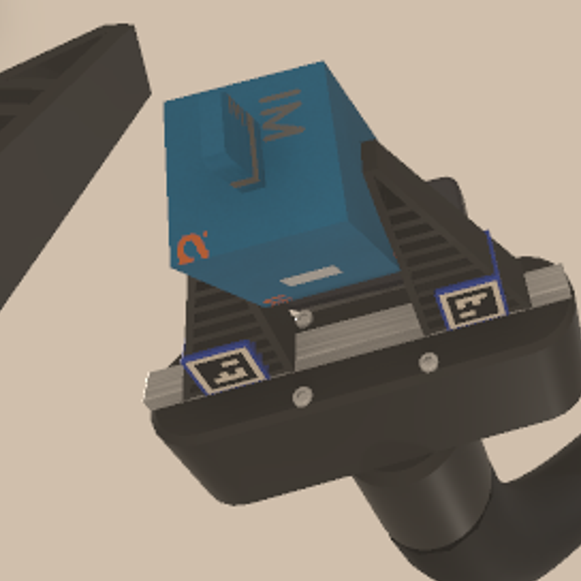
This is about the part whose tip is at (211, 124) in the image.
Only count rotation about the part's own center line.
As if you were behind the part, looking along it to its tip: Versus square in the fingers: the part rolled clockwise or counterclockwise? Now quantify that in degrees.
0°
